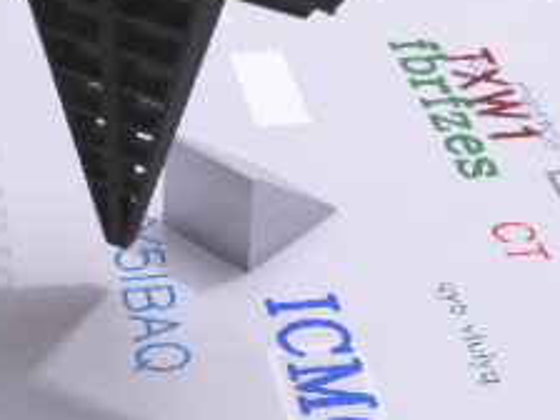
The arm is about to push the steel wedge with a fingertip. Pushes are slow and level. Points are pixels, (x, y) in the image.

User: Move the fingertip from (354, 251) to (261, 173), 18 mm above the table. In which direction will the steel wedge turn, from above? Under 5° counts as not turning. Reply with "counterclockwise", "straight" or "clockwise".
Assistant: counterclockwise
